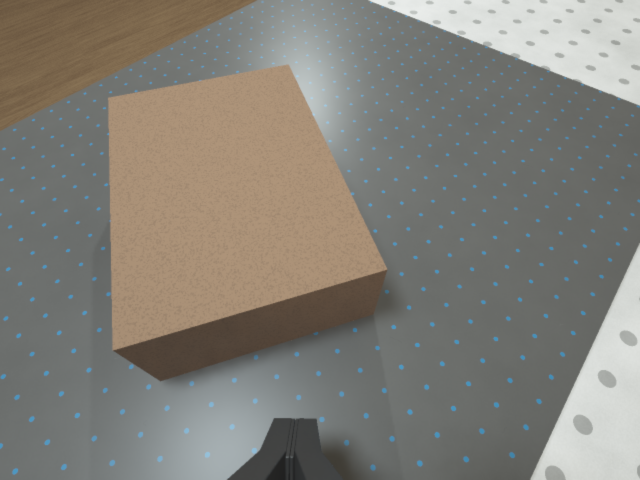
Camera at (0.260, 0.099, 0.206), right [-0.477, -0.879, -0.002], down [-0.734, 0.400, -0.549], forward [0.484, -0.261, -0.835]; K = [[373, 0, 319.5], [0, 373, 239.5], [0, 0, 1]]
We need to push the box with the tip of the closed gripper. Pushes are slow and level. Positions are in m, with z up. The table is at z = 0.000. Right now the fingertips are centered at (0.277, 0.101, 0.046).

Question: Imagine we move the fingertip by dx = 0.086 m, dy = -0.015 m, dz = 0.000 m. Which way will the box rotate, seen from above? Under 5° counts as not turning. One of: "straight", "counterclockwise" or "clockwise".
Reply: straight
